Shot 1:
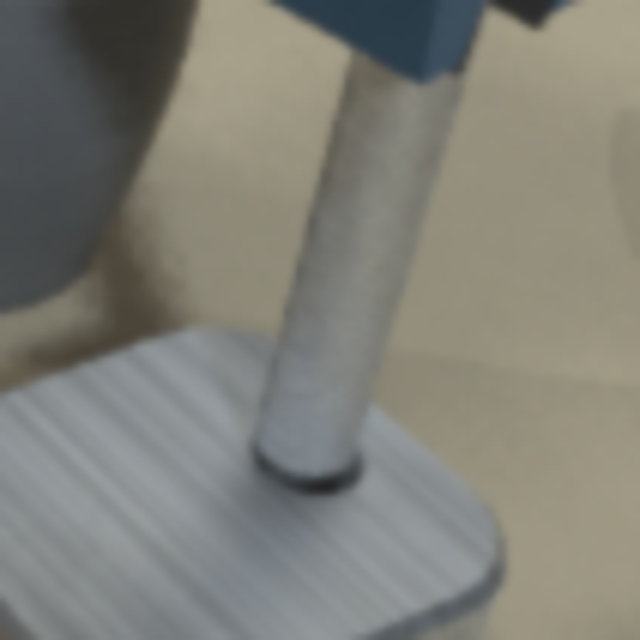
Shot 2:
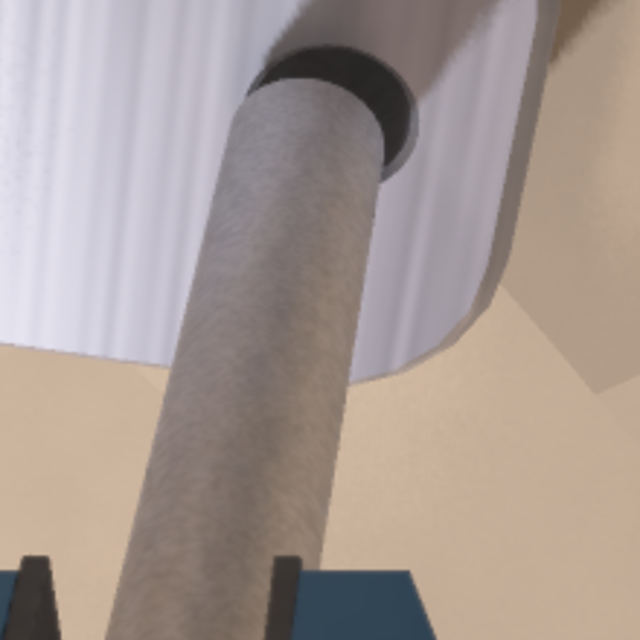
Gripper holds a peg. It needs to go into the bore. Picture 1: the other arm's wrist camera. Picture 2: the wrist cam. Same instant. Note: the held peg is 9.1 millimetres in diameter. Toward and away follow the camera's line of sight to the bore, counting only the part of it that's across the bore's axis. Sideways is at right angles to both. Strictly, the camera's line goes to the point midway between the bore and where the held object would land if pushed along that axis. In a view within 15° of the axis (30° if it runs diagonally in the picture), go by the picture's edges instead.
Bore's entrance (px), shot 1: (306, 456)
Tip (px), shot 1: (304, 440)
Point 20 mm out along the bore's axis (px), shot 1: (357, 290)
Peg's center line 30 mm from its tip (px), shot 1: (376, 183)
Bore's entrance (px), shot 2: (331, 120)
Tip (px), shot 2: (306, 145)
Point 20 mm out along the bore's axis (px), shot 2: (305, 320)
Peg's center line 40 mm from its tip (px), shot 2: (213, 608)
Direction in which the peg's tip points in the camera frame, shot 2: [0.03, -0.58, 0.82]
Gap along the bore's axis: 2.7 mm
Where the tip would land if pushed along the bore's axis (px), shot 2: (309, 120)
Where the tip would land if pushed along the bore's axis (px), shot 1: (298, 462)
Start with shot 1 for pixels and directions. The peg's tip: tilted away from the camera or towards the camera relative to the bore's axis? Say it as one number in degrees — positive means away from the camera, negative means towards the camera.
2
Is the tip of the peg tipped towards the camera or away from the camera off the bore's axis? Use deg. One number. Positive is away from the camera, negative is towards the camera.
2
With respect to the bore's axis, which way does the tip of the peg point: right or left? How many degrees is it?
Right, 1°
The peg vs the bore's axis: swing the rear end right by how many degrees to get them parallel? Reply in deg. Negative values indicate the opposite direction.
1
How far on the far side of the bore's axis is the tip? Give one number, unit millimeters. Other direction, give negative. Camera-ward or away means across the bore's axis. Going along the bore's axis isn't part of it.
-1.1
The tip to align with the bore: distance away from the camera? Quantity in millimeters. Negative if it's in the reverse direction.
1.1
